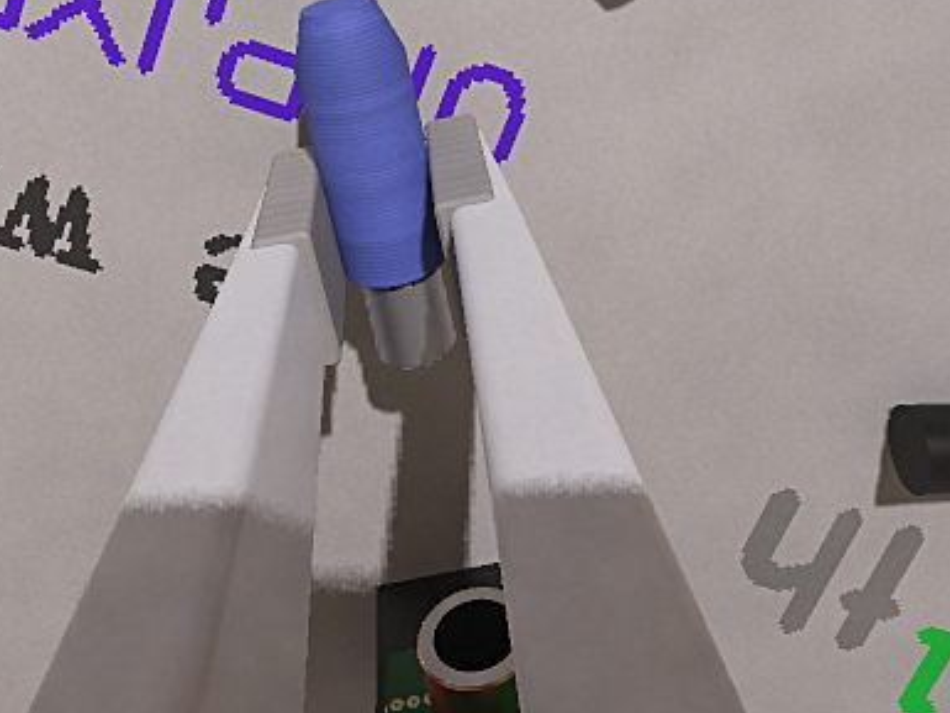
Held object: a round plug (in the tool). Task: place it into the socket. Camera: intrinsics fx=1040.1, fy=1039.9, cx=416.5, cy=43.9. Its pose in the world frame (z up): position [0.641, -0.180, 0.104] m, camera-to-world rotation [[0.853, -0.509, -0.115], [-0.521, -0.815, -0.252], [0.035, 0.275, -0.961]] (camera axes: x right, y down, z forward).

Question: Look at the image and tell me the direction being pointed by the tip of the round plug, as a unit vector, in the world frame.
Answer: [-0.34, -0.94, 0.00]
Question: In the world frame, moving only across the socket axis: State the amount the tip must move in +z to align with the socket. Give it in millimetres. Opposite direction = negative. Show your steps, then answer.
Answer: Move right ≈ -1.2 mm, along [0.94, -0.34, -0.10]
Move away from the camera ≈ -12.9 mm, along [-0.09, 0.03, -1.00]
z: -1.2 × -0.1 + -12.9 × -1.0 = 13.0 mm
=> 13.0
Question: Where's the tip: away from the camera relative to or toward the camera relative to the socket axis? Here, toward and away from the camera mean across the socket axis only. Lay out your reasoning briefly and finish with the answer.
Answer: Tip at (418, 353), socket at (475, 634)
Gap along the axis ≈ 33.3 mm
Pushed straight in, it lands at (466, 558)
Its miss has a component of 75.8 px away from the camera
Scale that way ≈ 5.86 px/mm
Offset = 75.8 / 5.86 = 12.9 mm
=> Away
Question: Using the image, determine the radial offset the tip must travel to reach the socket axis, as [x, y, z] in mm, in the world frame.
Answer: [0.1, 0.0, 13.0]
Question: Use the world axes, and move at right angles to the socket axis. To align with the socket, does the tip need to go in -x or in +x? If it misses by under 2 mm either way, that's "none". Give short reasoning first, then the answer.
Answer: Move right ≈ -1.2 mm, along [0.94, -0.34, -0.10]
Move away from the camera ≈ -12.9 mm, along [-0.09, 0.03, -1.00]
x: -1.2 × 0.94 + -12.9 × -0.09 = 0.0 mm
=> none
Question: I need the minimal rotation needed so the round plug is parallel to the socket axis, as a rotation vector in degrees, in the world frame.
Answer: [0, 0, 0]
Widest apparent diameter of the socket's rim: 88 px
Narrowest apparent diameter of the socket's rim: 71 px
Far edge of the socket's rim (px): (468, 601)
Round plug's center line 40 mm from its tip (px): (351, 67)
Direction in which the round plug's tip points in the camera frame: [0.20, 0.94, 0.28]
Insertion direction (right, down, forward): [0.20, 0.94, 0.28]
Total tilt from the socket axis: 0 degrees
